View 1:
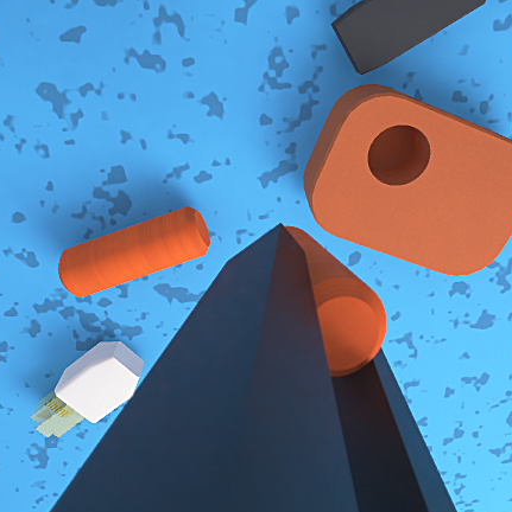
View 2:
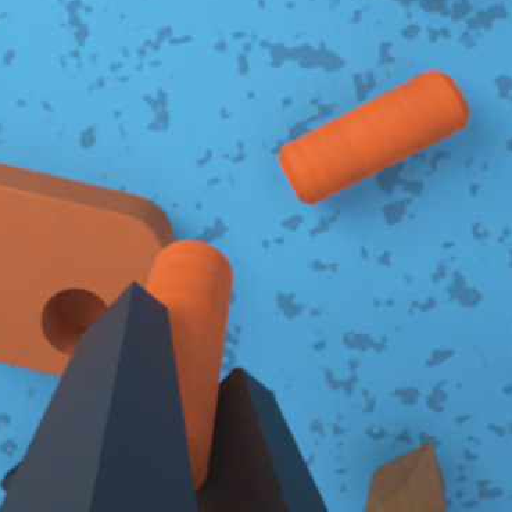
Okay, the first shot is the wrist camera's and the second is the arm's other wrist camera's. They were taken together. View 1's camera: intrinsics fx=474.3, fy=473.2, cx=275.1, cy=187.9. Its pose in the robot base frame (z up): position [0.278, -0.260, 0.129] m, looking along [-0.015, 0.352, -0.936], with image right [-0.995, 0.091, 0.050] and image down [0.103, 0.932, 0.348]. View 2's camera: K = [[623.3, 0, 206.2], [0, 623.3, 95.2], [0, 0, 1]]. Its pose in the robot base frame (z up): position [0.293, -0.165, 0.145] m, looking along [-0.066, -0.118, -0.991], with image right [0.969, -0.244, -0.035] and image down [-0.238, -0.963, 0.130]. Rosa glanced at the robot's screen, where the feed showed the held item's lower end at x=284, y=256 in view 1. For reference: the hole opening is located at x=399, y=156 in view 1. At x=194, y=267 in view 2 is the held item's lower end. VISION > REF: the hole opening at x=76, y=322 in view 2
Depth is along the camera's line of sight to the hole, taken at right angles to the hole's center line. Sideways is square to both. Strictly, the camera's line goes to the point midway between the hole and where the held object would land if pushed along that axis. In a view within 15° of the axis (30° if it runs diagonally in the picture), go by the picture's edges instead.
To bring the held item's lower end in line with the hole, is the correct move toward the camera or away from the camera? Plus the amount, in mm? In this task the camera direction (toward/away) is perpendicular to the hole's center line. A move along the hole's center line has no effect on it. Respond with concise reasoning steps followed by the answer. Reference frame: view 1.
View 1: leading end at x=284, y=256, hole at x=399, y=156
View 2: leading end at x=194, y=267, hole at x=76, y=322
Let g be the gap along the axis, d the offset away from view 1's camera, and s the offset to the right in view 1
s ≈ -34.7 mm
In view 1 it looks -1.8 mm out along the axis: 0.41 g + 0.86 d + 0.32 s = -1.8
In view 2 it looks -17.1 mm out along the axis: 0.51 g - 0.4 d + 0.76 s = -17.1
Solving: g = 19.4 mm, d = 1.6 mm
=> toward, 1.6 mm

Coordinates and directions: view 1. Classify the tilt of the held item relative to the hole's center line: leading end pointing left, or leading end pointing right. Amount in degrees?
left, 13°

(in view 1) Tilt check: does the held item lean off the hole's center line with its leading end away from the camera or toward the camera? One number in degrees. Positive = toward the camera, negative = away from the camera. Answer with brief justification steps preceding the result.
Leading end at x=284, y=256
30 mm back along its center line: x=320, y=304
If it were straight, that would be at x=296, y=344
The difference has a component of 22.6 px toward the camera
At about 5.23 px/mm, that's 22.6 / 5.23 = 4.3 mm
Its rear end leans asin(4.3 / 30) = 8° that way, so its leading end points away from the camera
=> -8
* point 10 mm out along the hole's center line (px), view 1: x=411, y=168
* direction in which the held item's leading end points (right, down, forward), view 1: [-0.18, -0.12, 0.98]
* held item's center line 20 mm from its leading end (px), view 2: x=175, y=348
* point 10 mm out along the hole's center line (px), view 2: x=64, y=346
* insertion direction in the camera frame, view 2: [0.04, -0.13, 0.99]
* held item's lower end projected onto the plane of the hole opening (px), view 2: x=199, y=230
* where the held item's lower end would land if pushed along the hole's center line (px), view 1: x=278, y=220
